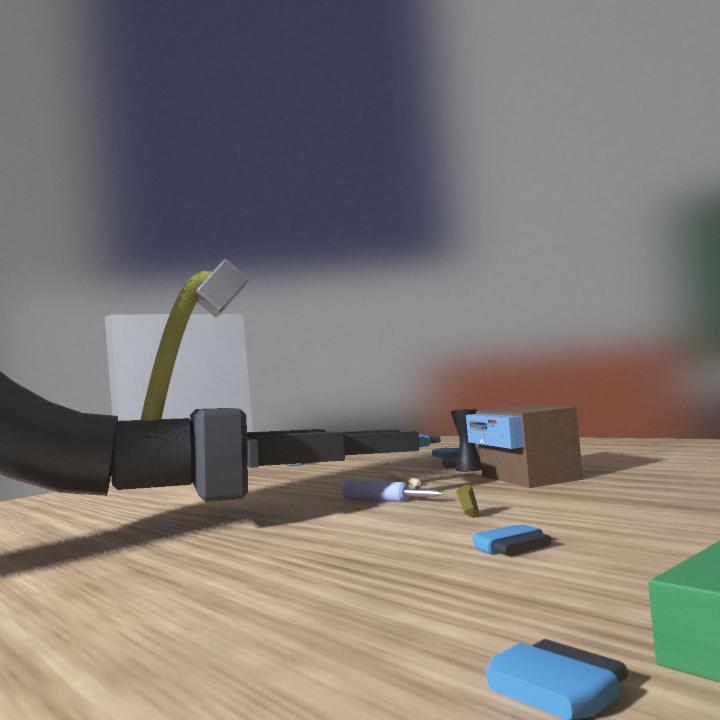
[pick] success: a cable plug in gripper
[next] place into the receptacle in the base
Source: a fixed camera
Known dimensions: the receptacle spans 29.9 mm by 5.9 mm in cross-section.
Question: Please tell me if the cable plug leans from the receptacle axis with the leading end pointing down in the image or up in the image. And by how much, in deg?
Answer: 0°
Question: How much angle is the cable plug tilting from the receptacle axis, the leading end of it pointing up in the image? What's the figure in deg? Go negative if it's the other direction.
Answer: 0
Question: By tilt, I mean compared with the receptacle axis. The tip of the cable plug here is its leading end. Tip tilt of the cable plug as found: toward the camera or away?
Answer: As found, the tip is tilted 5° toward the camera.
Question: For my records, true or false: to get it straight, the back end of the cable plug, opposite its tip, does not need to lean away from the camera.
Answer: True
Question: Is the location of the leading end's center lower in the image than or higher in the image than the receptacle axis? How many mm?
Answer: Lower, 5.4 mm
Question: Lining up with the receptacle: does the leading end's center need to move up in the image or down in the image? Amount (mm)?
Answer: Up, 5.4 mm
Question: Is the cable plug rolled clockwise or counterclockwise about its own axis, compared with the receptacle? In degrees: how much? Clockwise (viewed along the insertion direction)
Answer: Counterclockwise, 1°
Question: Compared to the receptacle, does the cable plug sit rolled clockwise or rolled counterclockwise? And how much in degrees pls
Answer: Counterclockwise, 1°
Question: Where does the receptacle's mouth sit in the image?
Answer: [478, 425]
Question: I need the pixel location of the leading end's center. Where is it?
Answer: [434, 438]
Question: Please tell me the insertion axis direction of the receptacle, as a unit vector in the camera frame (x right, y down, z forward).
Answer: [0.95, -0.08, 0.31]
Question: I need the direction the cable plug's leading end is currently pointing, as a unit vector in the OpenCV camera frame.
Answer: [0.97, -0.10, 0.22]
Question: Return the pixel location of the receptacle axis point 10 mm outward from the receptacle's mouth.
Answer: [467, 427]
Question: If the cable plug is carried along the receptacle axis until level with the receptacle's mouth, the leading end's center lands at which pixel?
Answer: [482, 432]
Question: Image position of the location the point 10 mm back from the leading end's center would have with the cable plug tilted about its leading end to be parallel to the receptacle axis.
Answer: [423, 439]
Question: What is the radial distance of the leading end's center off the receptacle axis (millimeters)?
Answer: 7.5 mm
